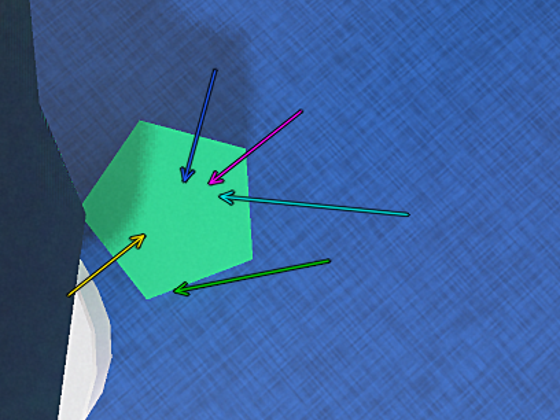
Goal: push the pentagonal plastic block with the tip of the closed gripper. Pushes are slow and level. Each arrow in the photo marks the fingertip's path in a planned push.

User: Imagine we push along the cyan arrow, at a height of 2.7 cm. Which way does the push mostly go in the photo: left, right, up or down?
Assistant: left

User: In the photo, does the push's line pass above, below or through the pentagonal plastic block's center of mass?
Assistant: Above it

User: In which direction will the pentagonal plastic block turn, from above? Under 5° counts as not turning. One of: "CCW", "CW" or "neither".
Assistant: CCW
